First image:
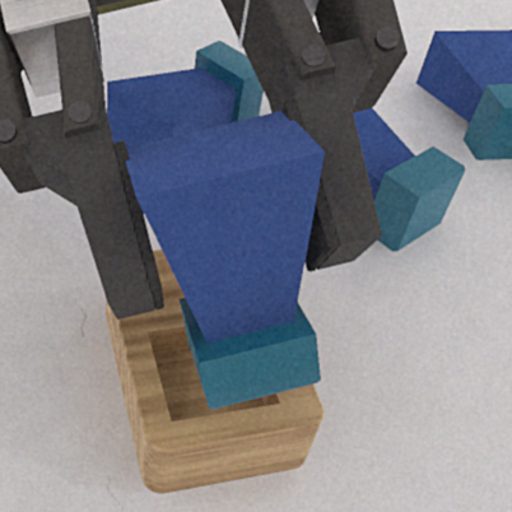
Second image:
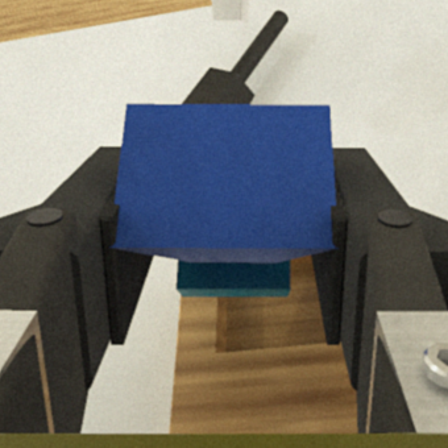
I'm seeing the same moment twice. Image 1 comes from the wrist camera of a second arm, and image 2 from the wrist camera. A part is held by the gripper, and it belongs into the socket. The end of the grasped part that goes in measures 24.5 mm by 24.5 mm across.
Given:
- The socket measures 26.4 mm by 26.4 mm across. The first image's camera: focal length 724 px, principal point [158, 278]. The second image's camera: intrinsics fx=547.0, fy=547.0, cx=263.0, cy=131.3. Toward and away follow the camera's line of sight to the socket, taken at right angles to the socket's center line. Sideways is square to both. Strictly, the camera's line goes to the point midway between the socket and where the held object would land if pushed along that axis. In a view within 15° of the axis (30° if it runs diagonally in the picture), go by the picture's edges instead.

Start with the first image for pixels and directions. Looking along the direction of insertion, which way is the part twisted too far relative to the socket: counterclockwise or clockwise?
clockwise
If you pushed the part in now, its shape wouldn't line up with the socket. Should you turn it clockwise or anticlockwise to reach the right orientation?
Turn it anticlockwise.
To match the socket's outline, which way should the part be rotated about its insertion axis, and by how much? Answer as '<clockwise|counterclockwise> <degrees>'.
counterclockwise 3
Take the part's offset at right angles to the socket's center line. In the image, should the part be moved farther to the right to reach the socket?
No
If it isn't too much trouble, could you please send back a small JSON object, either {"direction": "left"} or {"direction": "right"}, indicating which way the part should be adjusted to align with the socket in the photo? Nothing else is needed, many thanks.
{"direction": "left"}
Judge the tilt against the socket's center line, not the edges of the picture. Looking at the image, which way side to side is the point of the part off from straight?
Right
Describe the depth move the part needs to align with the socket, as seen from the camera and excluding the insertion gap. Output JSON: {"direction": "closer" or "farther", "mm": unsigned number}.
{"direction": "farther", "mm": 4.7}
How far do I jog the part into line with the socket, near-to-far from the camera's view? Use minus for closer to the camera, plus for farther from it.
+4.7 mm
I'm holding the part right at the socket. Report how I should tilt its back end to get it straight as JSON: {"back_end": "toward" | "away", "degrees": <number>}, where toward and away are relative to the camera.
{"back_end": "toward", "degrees": 12}
